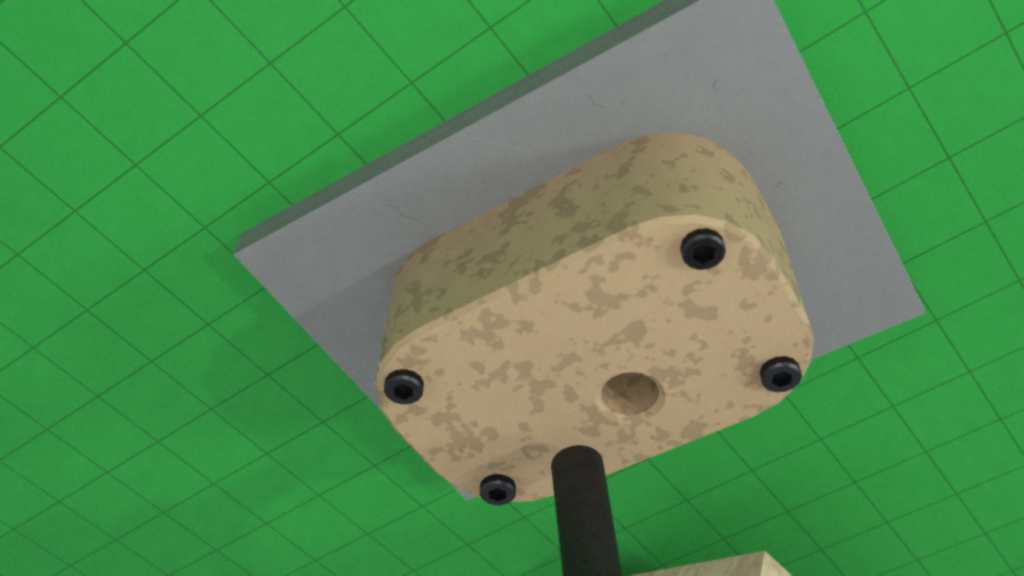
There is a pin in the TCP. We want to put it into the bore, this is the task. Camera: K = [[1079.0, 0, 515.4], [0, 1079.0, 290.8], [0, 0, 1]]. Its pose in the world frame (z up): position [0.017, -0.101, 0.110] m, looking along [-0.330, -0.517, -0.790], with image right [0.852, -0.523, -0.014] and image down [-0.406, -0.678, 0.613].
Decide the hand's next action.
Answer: Swing the pin's rear end 3.9° left and 3.9° away from the camera, pivoting on its tip. Move the pin 0.007 m right and 0.006 m towards the camera. Then push it straight in.

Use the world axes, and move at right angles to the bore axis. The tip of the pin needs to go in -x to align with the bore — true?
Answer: no

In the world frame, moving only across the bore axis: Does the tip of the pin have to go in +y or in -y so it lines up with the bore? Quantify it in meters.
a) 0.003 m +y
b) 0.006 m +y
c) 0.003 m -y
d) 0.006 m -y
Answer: a

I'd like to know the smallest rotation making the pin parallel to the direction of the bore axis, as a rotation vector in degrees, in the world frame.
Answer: [2, -5, 0]

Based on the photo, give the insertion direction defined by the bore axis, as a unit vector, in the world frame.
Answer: [0.00, 0.00, -1.00]

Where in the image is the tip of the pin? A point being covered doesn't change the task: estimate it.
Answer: [577, 464]

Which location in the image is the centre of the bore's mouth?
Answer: [630, 398]

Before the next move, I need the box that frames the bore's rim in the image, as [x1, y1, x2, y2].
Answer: [601, 377, 659, 419]

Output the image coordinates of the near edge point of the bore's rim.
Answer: [629, 376]

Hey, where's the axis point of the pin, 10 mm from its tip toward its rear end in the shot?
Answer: [586, 529]

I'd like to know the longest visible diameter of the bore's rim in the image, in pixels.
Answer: 58

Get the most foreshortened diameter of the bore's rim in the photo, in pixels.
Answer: 42

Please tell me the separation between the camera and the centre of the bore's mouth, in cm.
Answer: 12.3 cm

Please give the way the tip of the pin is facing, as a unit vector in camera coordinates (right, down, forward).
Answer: [-0.05, -0.55, 0.83]

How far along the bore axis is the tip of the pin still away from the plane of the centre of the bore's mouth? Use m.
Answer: 0.004 m

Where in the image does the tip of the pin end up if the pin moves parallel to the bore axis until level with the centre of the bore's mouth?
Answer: [576, 442]
